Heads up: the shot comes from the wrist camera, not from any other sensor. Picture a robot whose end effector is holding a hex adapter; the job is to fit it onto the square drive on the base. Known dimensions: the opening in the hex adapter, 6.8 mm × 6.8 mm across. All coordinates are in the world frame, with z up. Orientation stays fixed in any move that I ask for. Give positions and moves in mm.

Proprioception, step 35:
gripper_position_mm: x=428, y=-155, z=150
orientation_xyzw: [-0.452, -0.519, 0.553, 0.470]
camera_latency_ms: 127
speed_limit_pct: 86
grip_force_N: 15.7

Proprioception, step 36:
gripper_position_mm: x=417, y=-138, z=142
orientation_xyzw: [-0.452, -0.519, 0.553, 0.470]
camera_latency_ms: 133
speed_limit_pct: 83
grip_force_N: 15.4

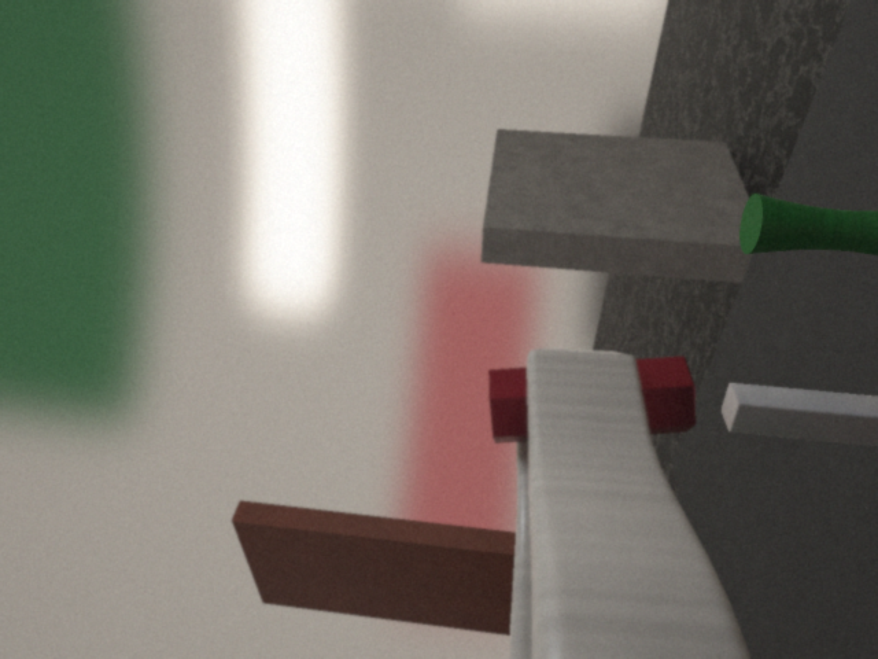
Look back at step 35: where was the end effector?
x=428, y=-155, z=150
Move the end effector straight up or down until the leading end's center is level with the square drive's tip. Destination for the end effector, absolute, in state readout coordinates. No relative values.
x=417, y=-138, z=134
